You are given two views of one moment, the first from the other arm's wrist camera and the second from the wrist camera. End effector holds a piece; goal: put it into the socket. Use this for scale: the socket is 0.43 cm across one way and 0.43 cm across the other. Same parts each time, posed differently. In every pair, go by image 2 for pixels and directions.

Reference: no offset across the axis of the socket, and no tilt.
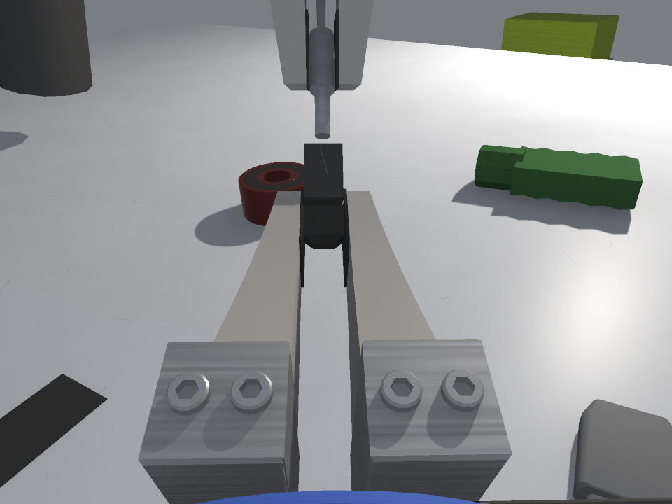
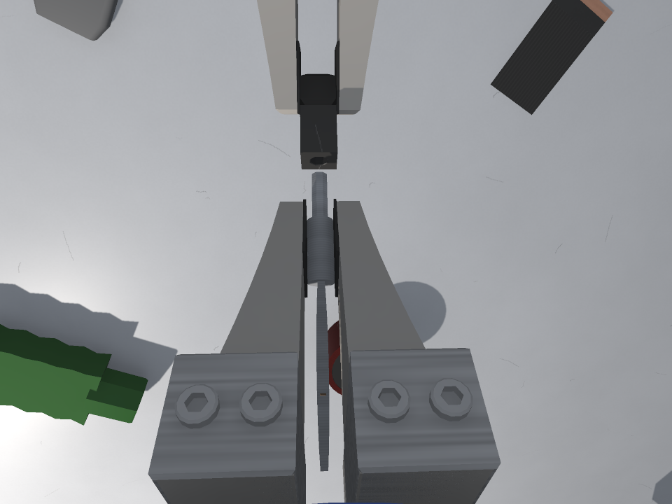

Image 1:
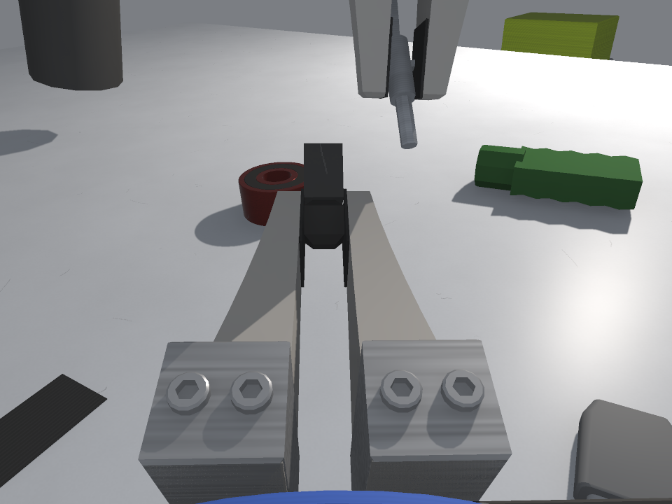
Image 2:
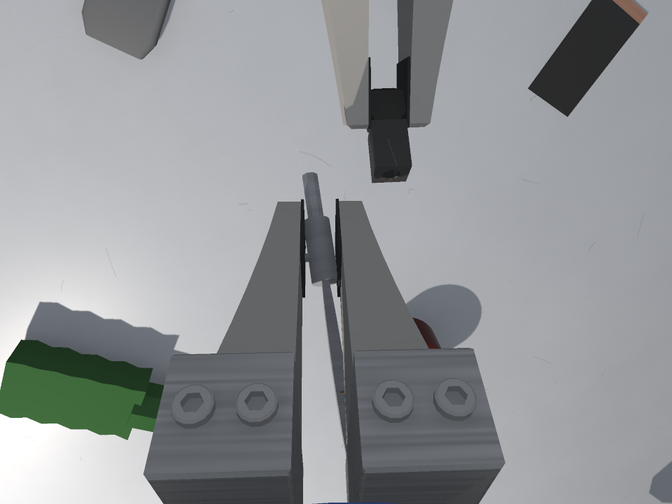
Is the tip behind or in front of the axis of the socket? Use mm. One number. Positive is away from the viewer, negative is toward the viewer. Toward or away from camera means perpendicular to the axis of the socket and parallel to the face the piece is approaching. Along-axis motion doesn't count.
-4
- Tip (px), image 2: (309, 175)
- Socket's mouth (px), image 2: (391, 174)

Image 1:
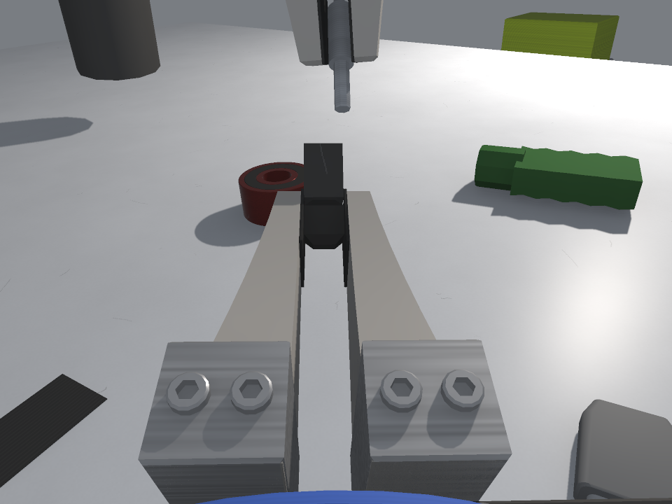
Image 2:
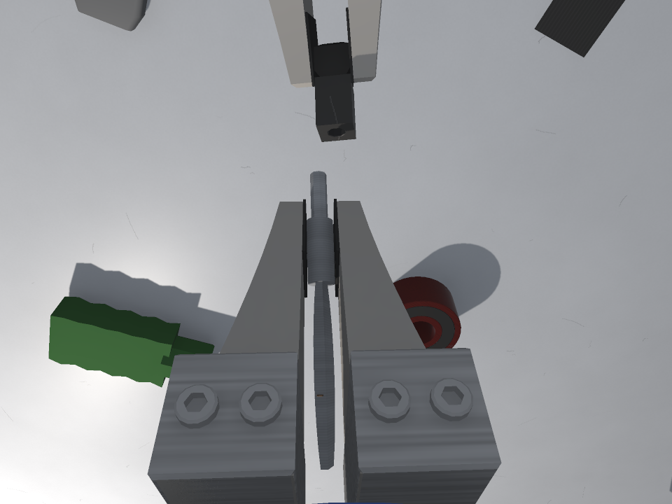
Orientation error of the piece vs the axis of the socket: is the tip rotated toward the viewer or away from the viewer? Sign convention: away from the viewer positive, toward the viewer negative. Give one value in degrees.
1
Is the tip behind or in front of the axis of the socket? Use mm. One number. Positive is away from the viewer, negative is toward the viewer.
0
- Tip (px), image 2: (318, 174)
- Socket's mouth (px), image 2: (336, 132)

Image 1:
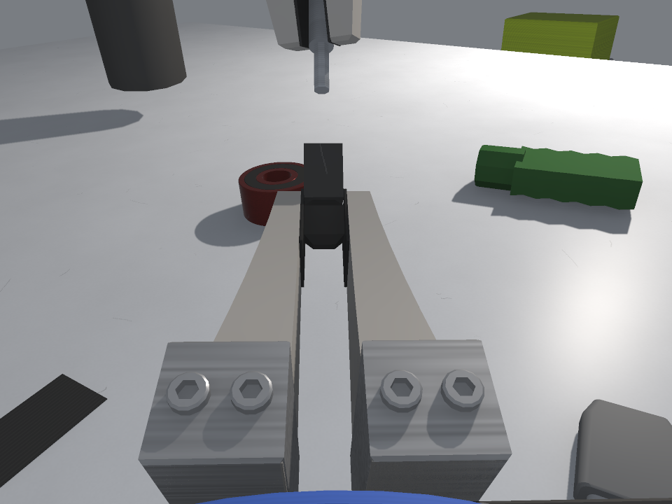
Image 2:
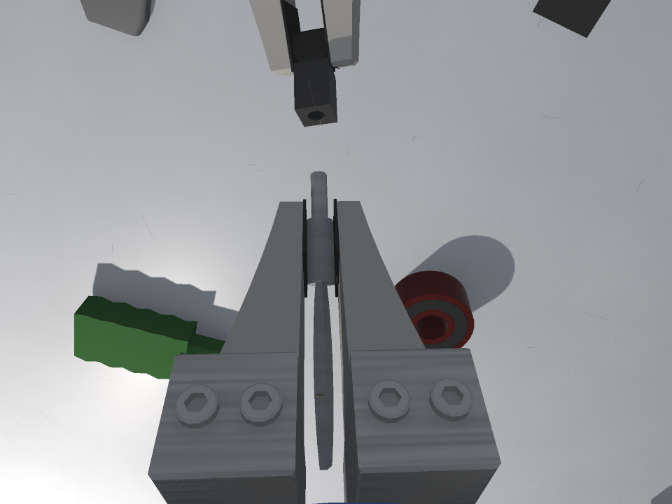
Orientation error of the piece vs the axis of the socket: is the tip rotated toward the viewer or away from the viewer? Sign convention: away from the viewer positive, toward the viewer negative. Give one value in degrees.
0
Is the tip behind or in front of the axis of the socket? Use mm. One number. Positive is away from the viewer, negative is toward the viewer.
0
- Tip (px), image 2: (318, 174)
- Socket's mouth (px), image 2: (316, 116)

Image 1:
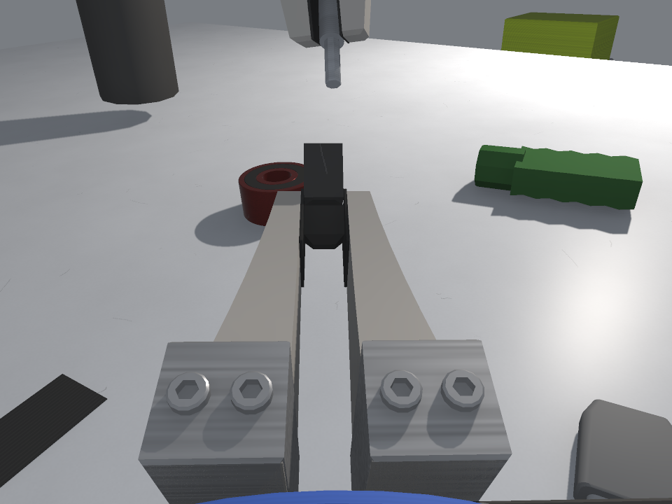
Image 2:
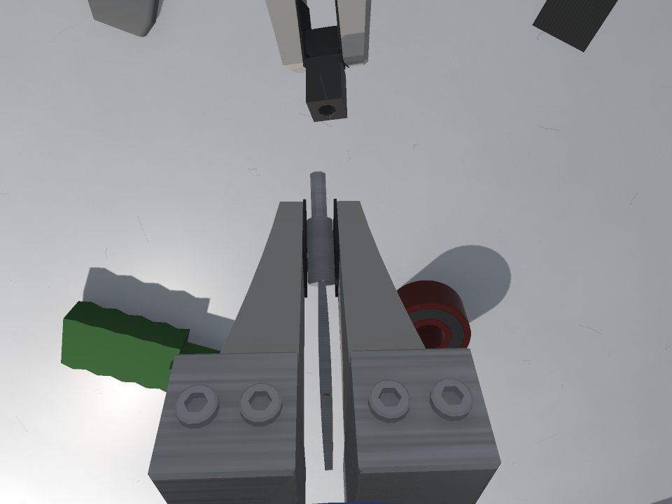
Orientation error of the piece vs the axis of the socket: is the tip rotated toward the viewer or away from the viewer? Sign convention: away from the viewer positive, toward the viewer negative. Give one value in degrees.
-2
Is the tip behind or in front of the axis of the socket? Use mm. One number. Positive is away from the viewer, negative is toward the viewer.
1
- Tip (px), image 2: (317, 174)
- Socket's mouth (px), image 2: (327, 110)
